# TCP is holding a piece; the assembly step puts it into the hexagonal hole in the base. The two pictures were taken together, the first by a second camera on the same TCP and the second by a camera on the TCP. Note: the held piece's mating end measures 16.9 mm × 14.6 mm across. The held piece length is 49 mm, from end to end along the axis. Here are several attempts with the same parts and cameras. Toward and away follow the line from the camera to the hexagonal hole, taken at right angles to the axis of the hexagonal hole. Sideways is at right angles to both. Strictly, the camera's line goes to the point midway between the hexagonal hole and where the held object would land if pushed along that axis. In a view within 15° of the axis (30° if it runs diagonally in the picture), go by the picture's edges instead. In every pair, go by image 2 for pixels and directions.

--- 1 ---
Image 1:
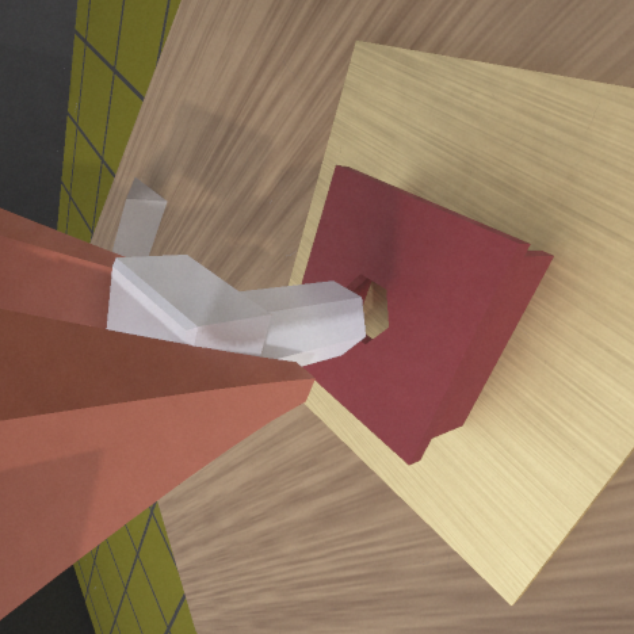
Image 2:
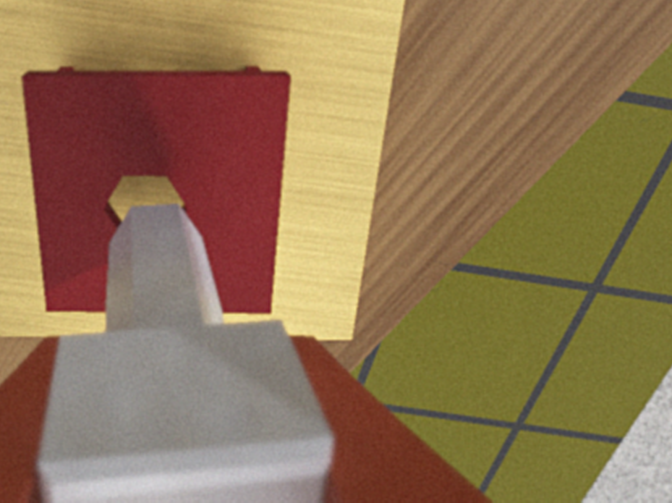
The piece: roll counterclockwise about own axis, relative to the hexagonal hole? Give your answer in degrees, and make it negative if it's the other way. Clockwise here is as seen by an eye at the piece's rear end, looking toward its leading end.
1

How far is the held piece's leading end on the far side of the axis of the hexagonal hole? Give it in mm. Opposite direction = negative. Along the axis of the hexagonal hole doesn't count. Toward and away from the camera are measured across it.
-0.3

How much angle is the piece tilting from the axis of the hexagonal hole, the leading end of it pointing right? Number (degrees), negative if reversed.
-5

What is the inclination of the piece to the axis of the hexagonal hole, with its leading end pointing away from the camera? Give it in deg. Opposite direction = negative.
1

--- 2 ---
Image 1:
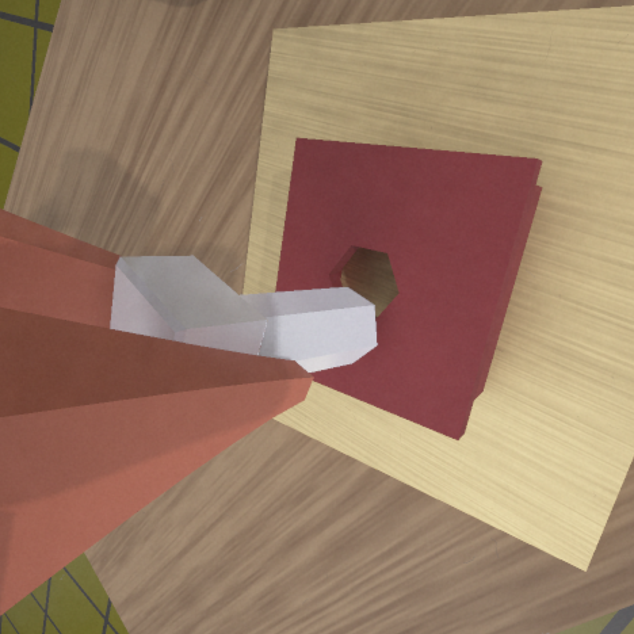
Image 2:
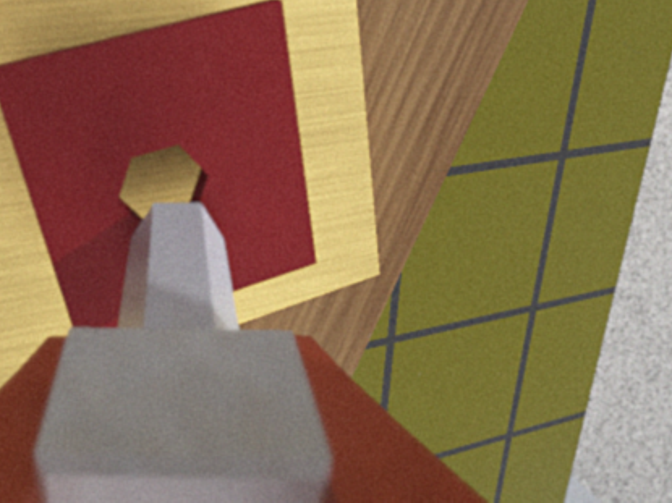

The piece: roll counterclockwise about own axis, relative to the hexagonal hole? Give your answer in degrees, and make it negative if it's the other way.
-12

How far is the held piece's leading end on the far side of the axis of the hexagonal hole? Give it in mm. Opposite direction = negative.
9.0

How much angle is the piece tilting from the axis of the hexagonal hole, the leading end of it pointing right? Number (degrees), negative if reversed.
14

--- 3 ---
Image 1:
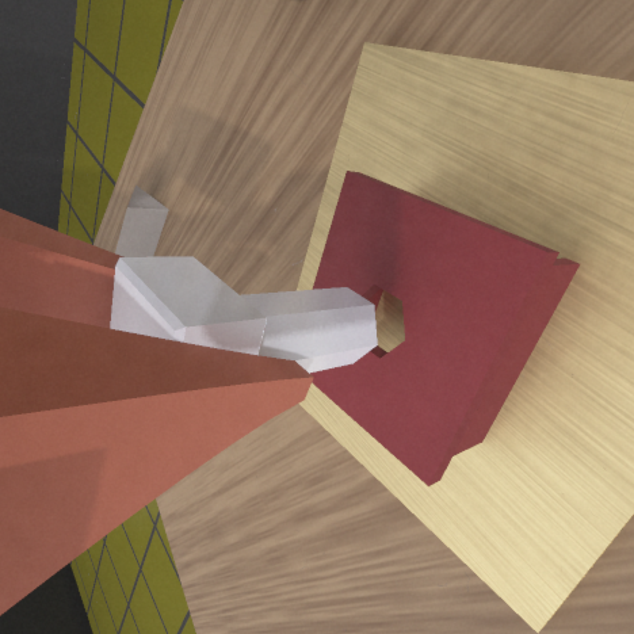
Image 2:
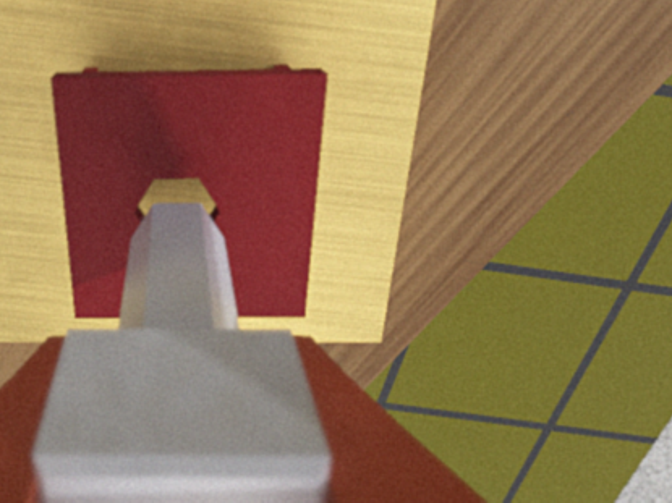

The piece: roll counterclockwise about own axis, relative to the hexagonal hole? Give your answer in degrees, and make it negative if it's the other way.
0

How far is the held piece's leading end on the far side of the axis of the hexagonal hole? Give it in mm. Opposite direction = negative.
0.0

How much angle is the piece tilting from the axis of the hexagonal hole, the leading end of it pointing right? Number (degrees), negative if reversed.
0

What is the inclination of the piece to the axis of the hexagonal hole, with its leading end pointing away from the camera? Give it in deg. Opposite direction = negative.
0
